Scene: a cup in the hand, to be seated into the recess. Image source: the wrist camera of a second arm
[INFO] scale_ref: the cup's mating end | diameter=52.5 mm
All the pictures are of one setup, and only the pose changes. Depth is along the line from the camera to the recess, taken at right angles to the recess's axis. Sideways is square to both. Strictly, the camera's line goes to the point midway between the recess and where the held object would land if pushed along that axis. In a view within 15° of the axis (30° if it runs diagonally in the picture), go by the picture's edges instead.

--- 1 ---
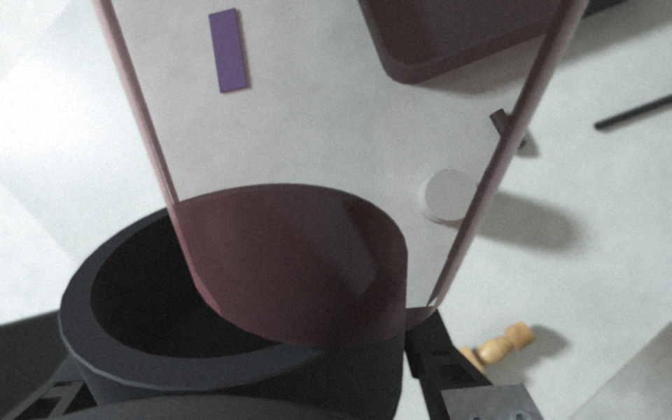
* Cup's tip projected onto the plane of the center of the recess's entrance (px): [325, 258]
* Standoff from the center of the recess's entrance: 3.3 mm

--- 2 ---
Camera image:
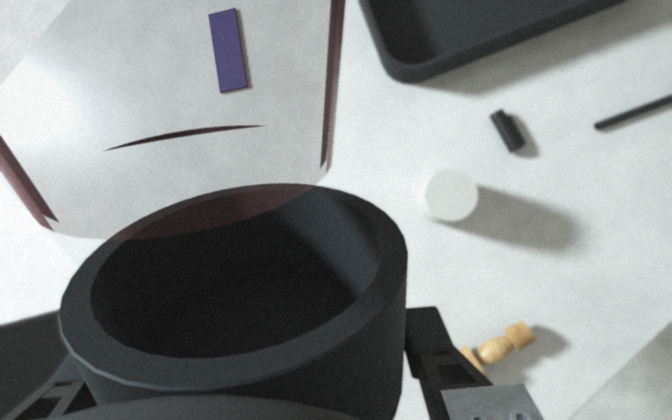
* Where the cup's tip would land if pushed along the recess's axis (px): [218, 259]
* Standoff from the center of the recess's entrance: 21.8 mm

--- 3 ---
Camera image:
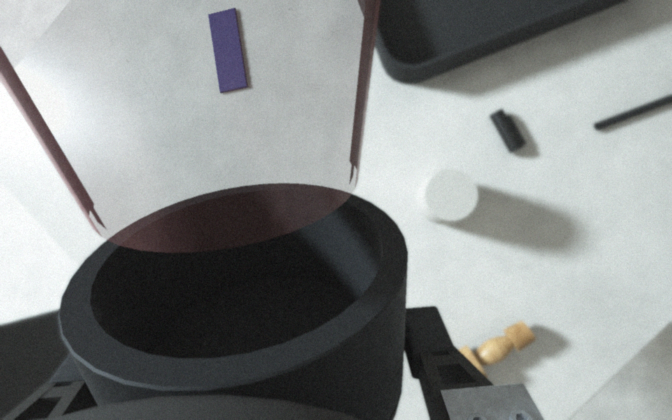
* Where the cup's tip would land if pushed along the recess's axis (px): [245, 247]
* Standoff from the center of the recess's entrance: 16.5 mm

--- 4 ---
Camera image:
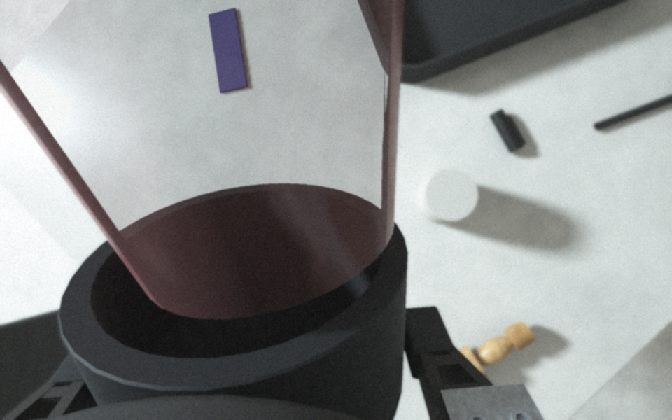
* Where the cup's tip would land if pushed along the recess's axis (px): [274, 252]
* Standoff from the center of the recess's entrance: 5.2 mm

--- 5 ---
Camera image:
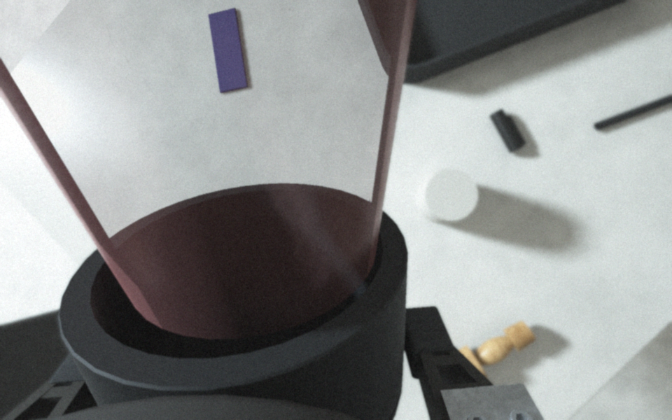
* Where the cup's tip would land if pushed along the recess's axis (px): [258, 251]
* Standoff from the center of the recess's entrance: 0.7 mm

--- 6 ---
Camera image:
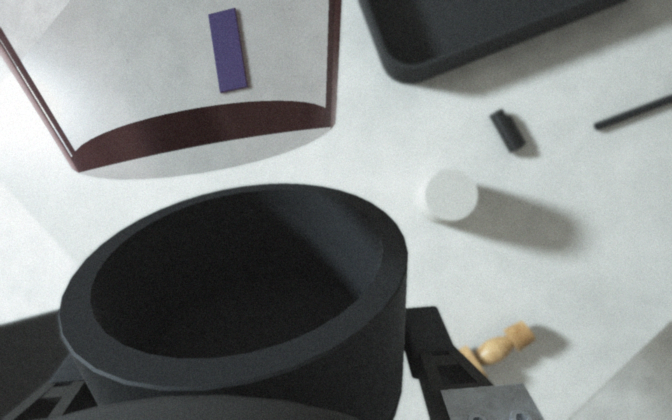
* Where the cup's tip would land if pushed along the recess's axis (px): [234, 234]
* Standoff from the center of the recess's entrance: 25.6 mm

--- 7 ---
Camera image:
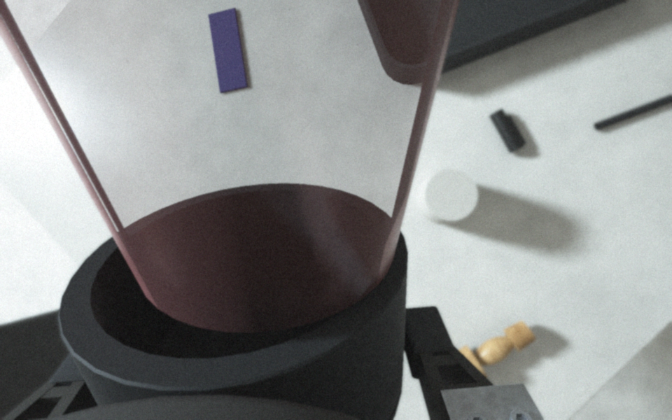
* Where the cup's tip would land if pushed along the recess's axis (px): [274, 254]
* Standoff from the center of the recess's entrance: 3.9 mm

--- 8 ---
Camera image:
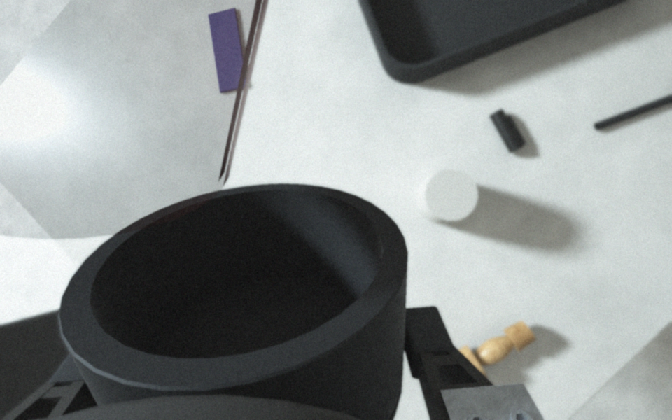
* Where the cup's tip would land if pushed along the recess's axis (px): [131, 251]
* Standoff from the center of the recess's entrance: 23.0 mm
